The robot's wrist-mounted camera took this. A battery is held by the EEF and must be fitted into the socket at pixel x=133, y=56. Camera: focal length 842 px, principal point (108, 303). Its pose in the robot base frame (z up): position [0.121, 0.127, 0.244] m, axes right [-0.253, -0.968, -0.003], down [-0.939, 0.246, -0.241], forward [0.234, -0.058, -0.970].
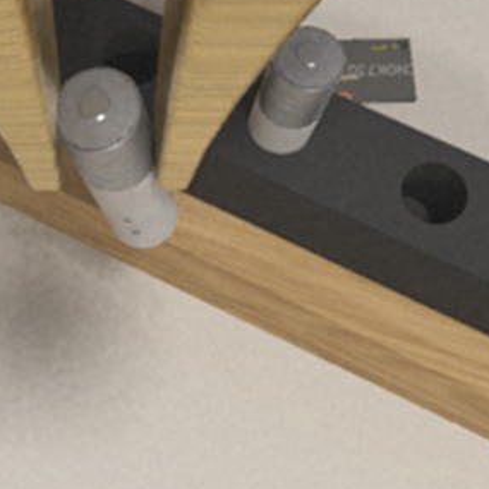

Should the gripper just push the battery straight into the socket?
No. Swing the battery's tail end 11 degrees right, pivoting on its tip. Move the battery 4.9 mm left and 42.7 mm to the far side. Then push it straight in.
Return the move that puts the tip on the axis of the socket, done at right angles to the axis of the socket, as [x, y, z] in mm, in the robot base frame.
[41.9, -9.2, 0.0]
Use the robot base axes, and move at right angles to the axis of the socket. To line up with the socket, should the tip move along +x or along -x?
+x
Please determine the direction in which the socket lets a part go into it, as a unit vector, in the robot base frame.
[0.00, 0.00, -1.00]
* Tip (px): (144, 216)
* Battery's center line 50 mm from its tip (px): (96, 108)
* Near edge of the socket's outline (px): (131, 85)
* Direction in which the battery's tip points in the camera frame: [0.19, 0.23, 0.95]
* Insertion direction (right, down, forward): [0.00, 0.24, 0.97]
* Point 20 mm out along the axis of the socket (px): (136, 6)
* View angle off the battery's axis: 21 degrees
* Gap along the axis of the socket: 9.5 mm
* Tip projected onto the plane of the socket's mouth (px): (142, 230)
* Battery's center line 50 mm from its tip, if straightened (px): (156, 104)
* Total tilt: 11 degrees
